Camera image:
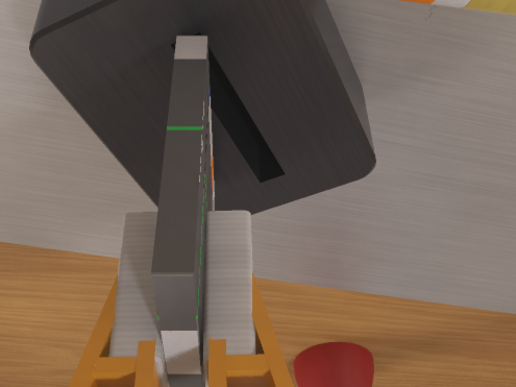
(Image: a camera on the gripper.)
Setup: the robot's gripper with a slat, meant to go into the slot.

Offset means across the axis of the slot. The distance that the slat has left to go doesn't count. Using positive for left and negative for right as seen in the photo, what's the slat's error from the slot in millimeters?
+8 mm

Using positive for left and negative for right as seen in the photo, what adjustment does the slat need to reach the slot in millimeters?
-8 mm

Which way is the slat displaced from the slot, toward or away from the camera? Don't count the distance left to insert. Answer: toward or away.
away

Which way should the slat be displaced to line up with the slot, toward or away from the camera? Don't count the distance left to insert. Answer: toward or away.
toward

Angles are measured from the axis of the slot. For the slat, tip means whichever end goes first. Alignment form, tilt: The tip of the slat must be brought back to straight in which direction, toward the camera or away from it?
The tip must be brought back 2° toward the camera.

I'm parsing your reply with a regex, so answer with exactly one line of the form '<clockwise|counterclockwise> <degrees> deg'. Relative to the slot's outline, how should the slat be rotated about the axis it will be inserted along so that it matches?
counterclockwise 25 deg

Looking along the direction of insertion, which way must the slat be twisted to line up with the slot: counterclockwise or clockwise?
counterclockwise

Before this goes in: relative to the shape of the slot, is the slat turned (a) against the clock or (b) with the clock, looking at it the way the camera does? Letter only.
b
